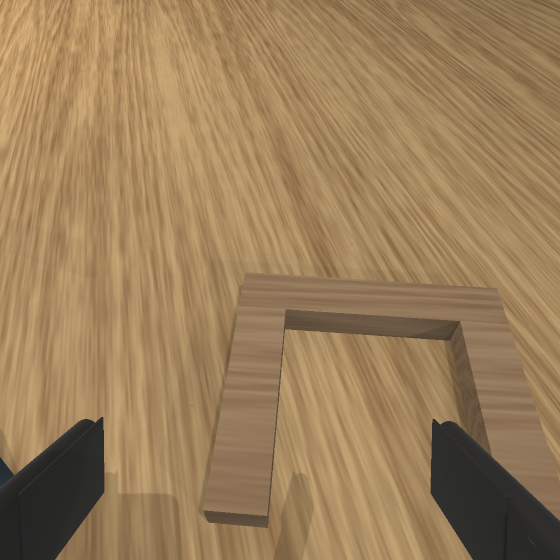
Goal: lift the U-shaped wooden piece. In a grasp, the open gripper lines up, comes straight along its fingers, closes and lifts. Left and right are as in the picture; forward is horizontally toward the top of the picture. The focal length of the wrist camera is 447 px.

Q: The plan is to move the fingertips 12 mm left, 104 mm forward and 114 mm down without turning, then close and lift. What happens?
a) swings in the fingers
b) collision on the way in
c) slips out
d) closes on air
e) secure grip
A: e
